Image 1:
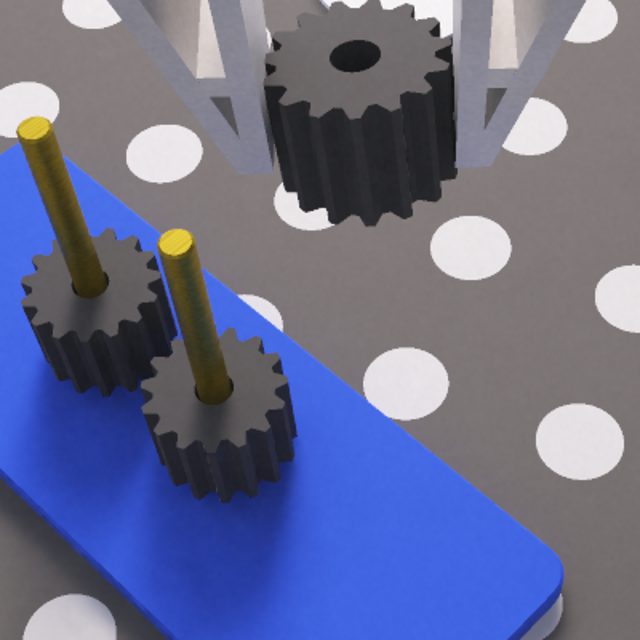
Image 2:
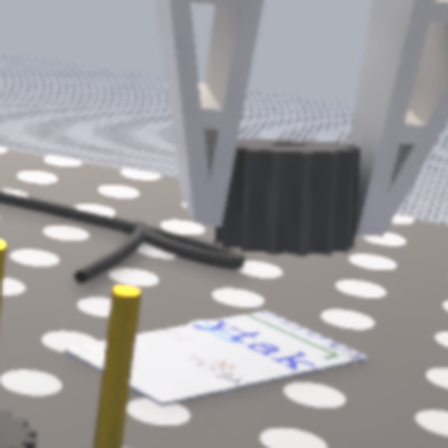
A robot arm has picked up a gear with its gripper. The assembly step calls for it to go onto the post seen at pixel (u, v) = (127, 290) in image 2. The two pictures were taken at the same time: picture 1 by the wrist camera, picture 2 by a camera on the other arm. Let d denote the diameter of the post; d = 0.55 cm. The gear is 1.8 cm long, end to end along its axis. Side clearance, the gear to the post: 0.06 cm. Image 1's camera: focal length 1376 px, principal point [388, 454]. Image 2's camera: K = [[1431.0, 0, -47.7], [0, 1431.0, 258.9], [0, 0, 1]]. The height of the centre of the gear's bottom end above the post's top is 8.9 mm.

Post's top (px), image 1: [175, 242]
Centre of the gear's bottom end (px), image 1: [370, 164]
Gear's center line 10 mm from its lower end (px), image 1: [362, 106]
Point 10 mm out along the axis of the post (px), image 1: [163, 196]
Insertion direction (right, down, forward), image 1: [0.03, 0.49, 0.87]
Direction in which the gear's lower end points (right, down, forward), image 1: [0.10, 0.60, 0.79]
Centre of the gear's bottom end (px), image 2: [283, 244]
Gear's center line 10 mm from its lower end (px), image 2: [286, 189]
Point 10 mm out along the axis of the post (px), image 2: [133, 236]
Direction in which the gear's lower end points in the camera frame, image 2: [-0.01, 0.98, 0.18]
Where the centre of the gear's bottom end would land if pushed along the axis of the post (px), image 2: [276, 291]
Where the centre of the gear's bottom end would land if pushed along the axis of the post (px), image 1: [372, 206]
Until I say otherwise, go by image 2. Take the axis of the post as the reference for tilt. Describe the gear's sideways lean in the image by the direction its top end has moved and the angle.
Left, 5°
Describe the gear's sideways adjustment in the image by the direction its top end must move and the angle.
Right, 5°
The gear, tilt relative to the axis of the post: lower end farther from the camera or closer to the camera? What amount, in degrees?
7° closer
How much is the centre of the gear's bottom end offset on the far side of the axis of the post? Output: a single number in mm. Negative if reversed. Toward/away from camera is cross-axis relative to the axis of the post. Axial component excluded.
11.7
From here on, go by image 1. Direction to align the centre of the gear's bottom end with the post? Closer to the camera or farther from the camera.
Closer
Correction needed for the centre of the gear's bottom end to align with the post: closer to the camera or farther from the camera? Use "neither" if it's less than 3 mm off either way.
neither
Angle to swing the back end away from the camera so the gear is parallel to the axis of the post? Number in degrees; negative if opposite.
-8
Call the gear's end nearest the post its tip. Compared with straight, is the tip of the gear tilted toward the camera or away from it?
The tip is tilted 8° toward the camera.
